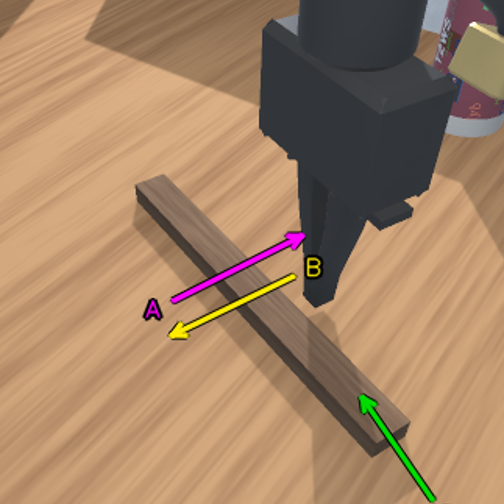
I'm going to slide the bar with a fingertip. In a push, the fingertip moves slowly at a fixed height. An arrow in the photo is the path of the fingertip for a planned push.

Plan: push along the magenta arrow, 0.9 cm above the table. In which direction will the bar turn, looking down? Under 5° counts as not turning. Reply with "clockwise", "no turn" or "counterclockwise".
clockwise
